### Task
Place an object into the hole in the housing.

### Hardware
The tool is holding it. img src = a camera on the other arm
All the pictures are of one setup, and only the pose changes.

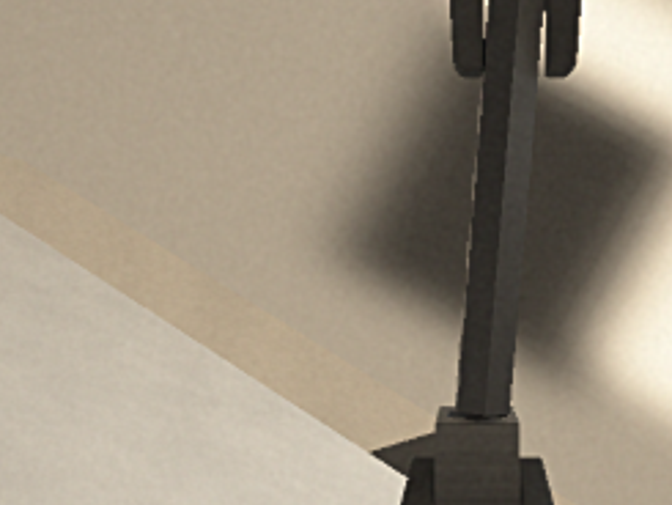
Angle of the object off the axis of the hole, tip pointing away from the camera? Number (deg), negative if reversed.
-3
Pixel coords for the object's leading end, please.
x=481, y=410
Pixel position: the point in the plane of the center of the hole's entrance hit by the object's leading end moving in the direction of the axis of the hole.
x=481, y=419

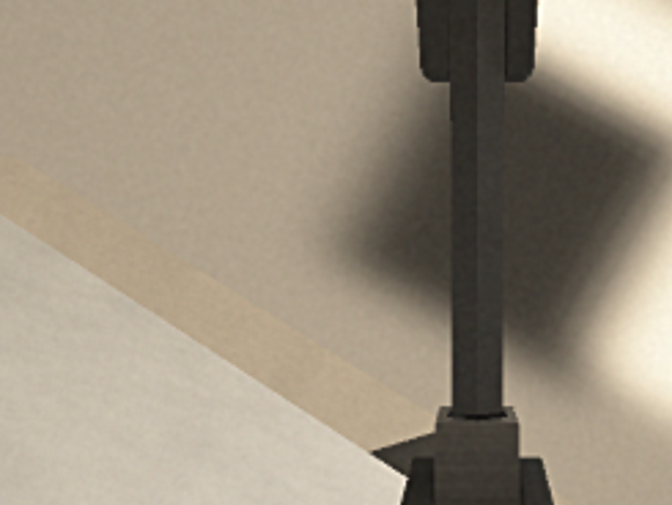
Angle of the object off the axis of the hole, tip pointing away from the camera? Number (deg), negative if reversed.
0
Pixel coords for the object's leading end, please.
x=477, y=409
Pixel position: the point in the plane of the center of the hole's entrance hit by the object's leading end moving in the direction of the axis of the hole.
x=477, y=413

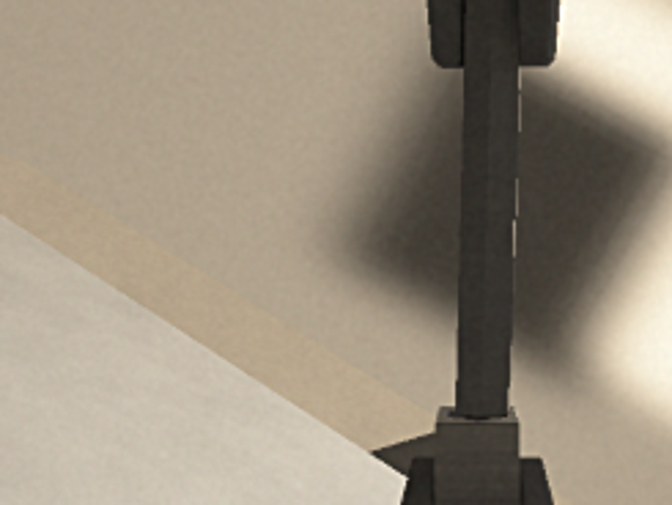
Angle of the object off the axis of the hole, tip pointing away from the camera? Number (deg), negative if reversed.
0
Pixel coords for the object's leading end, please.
x=482, y=410
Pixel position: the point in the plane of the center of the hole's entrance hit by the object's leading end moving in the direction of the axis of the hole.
x=482, y=419

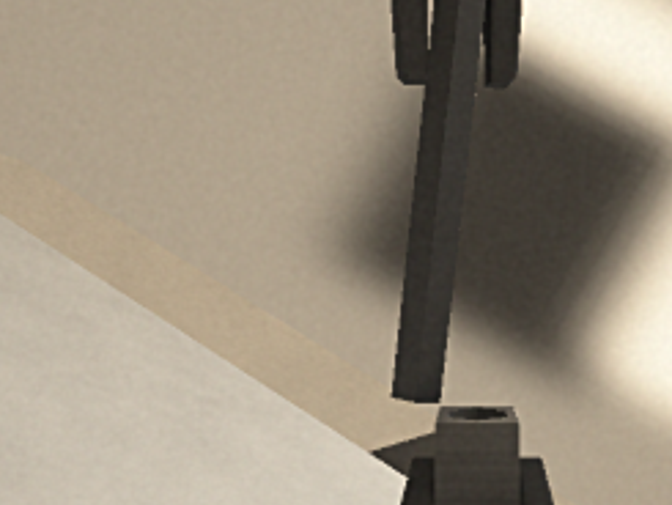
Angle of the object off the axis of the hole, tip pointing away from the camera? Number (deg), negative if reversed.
0
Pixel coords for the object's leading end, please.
x=416, y=398
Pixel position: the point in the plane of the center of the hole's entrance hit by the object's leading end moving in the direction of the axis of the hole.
x=416, y=407

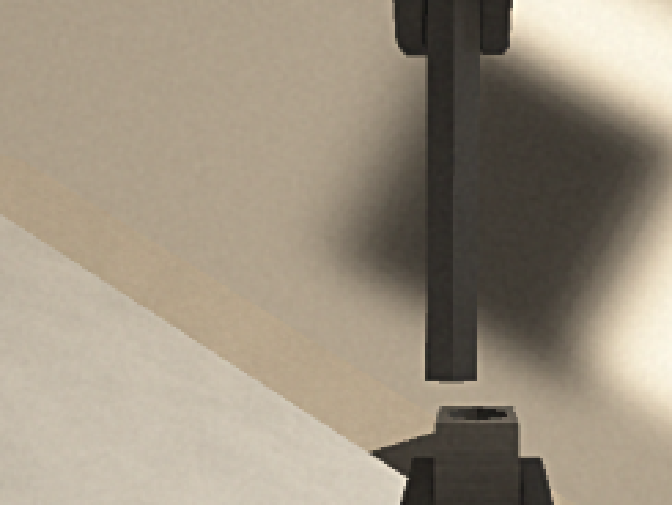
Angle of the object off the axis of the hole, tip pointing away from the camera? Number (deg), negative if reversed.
-2
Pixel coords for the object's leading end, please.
x=450, y=379
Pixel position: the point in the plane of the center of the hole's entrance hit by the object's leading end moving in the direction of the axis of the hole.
x=451, y=412

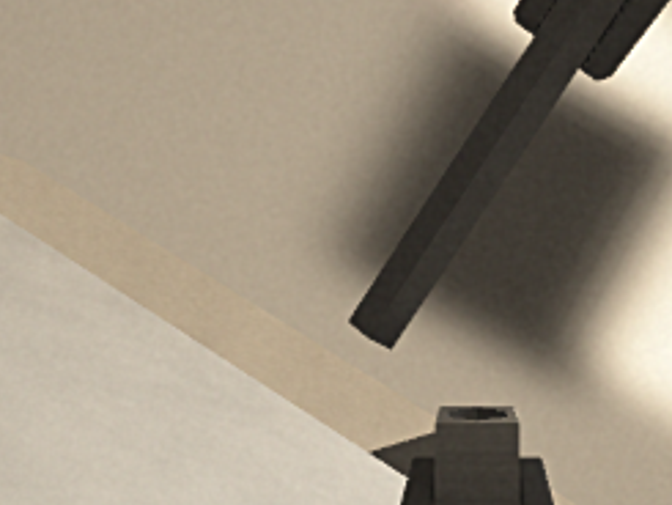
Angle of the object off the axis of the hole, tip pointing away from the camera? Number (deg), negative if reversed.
7
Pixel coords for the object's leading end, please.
x=371, y=333
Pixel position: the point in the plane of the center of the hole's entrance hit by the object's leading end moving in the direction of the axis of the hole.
x=372, y=414

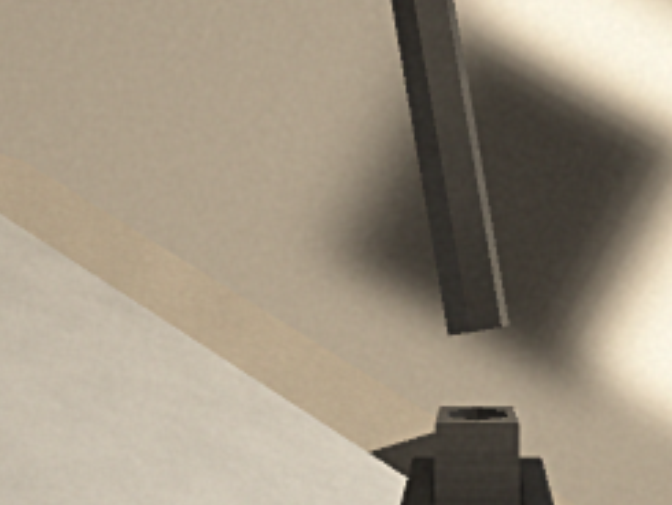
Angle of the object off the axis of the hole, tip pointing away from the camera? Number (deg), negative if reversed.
-4
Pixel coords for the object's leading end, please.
x=478, y=330
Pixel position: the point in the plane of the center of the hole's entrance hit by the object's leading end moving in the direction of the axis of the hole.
x=478, y=426

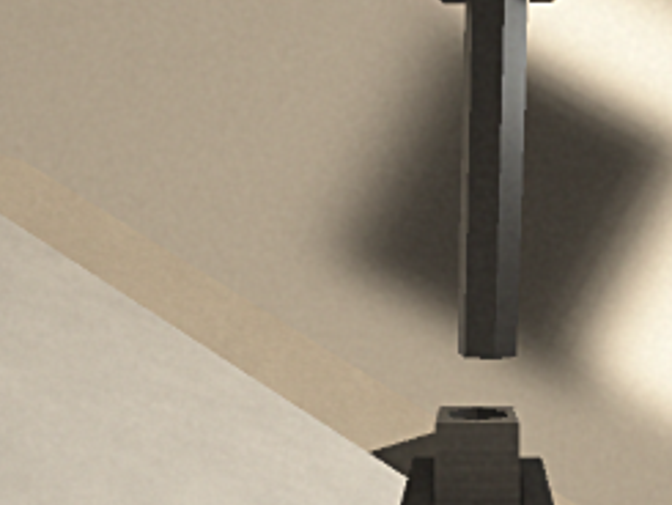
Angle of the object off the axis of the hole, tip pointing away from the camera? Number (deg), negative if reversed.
3
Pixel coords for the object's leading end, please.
x=486, y=354
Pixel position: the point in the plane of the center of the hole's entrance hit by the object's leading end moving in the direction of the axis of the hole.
x=486, y=420
